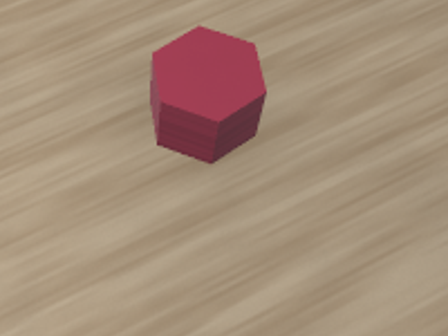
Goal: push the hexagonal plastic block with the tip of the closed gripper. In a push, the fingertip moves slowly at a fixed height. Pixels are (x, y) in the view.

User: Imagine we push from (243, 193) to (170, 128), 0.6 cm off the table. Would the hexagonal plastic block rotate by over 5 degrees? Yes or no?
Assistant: Yes
